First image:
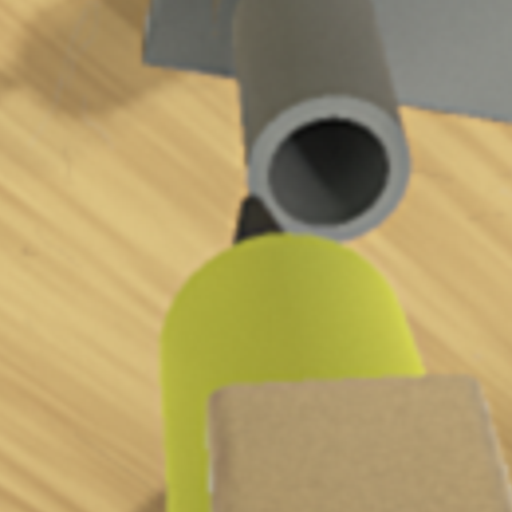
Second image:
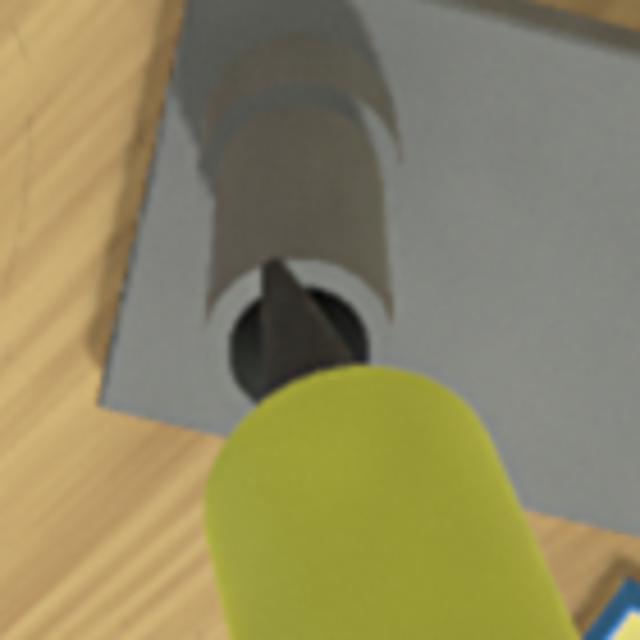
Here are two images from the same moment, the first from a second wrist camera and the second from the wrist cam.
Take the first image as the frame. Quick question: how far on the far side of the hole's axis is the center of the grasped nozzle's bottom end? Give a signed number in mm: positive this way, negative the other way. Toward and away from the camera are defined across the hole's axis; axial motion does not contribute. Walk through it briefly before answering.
The first image: tip at (251, 205), hole at (328, 173)
The second image: tip at (274, 271), hole at (298, 352)
Let g be the gap along the axis, d the offset away from the first image's camera, and s the offset to the right in the first image
s ≈ -8.2 mm
In the first image it looks 1.5 mm out along the axis: 0.48 g + 0.88 d + 0.04 s = 1.5
In the second image it looks -2.1 mm across the axis (right is positive): -1.0 d + 0.09 s = -2.1
Solving: g = 1.3 mm, d = 1.4 mm
=> 1.4
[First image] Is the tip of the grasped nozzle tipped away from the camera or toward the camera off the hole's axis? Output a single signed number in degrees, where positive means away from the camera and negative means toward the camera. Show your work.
If it were straight, the grasped nozzle would be seen about 29° from end-on
It's seen about 20° from end-on
Its tail end leans 29 - 20 = 9° toward the camera, so its tip points away from the camera
=> 9
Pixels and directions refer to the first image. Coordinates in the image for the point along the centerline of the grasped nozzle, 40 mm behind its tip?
(285, 368)
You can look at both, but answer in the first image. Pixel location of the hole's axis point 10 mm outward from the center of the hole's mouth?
(337, 221)
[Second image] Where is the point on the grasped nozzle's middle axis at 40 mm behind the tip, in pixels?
(360, 530)
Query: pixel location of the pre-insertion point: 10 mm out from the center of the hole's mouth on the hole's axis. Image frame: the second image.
(298, 407)
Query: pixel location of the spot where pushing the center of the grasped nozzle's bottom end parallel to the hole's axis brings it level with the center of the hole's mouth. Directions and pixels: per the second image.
(274, 264)
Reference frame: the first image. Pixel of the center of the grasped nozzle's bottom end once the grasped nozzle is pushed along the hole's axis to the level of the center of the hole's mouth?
(251, 197)
